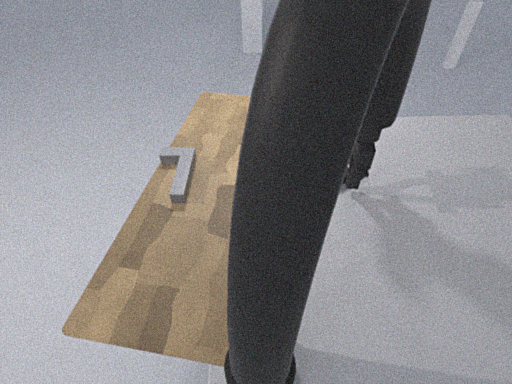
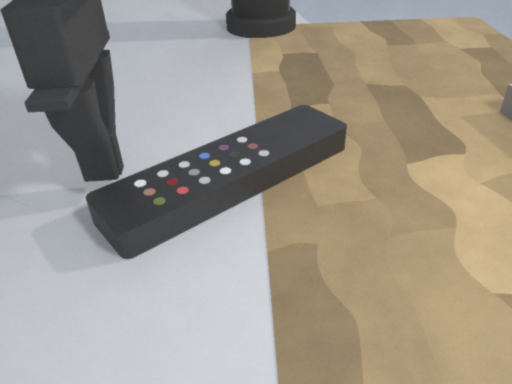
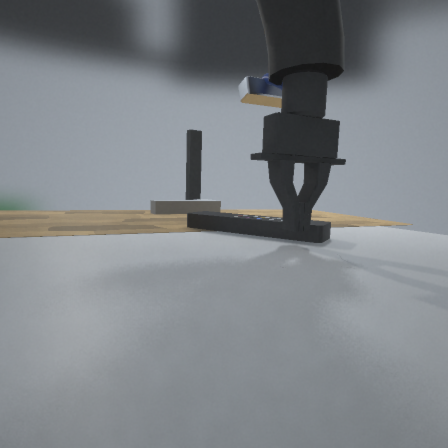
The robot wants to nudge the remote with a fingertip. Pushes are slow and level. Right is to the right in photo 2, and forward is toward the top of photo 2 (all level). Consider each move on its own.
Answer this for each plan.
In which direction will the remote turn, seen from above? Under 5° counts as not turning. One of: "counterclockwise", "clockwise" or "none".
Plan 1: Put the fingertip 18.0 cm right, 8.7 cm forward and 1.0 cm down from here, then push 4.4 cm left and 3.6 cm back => none
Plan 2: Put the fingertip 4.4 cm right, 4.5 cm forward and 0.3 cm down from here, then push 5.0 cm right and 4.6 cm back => none
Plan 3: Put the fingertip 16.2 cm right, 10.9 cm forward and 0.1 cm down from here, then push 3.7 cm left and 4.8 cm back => none
